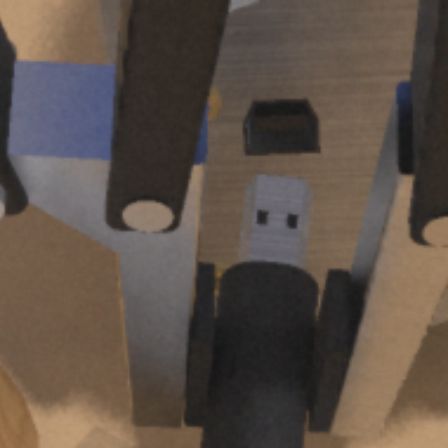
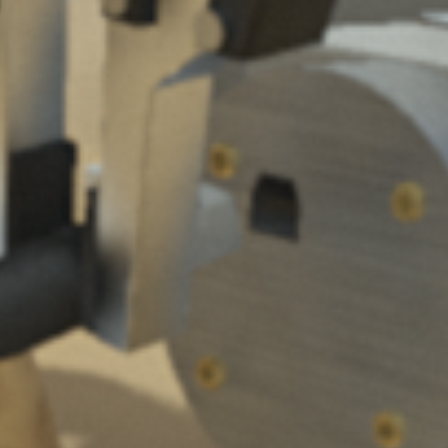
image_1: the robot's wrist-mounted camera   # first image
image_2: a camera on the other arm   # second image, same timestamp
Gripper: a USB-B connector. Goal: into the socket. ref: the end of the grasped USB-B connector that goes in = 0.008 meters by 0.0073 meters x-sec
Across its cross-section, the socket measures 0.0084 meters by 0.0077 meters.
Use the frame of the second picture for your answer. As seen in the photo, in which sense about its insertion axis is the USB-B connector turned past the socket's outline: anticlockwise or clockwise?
clockwise

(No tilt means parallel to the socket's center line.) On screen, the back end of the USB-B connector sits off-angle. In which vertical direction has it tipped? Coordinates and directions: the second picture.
Down

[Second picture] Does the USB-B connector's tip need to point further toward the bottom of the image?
Yes

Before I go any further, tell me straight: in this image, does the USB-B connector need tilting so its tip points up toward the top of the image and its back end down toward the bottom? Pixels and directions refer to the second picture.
No

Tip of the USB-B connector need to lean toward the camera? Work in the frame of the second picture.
No
